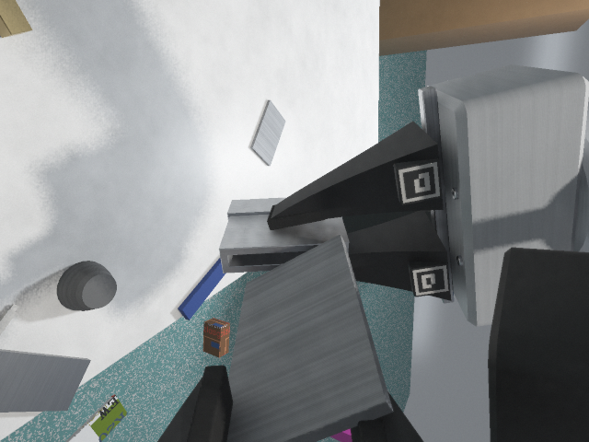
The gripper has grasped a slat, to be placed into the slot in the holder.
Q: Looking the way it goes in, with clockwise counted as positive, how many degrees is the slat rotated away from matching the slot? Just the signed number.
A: -28

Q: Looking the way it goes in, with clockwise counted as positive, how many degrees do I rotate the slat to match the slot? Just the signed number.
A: +28

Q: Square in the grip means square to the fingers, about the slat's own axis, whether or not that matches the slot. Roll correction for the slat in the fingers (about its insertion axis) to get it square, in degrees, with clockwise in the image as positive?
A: 28°

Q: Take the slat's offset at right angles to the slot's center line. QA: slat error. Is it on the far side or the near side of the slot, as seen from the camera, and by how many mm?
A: Far side, 1 mm

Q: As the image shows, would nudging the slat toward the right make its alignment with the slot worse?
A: Yes

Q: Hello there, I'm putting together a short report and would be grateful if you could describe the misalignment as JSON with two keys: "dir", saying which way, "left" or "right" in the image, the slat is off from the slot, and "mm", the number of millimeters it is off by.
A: {"dir": "right", "mm": 4}

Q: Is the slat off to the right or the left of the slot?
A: It's off to the right.
